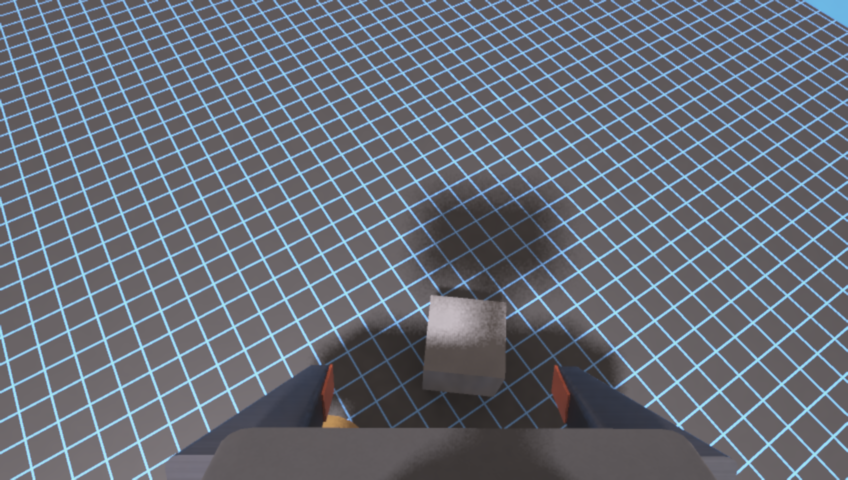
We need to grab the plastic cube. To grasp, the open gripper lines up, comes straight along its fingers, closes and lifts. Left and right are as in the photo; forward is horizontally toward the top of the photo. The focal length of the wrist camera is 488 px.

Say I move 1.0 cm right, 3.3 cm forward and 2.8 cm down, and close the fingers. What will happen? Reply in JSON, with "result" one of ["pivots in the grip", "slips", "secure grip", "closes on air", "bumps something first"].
{"result": "secure grip"}

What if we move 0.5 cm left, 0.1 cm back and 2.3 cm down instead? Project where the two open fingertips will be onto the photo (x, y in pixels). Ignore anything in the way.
[329, 397] and [524, 398]

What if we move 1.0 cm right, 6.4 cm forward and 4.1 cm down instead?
[381, 257] and [533, 259]
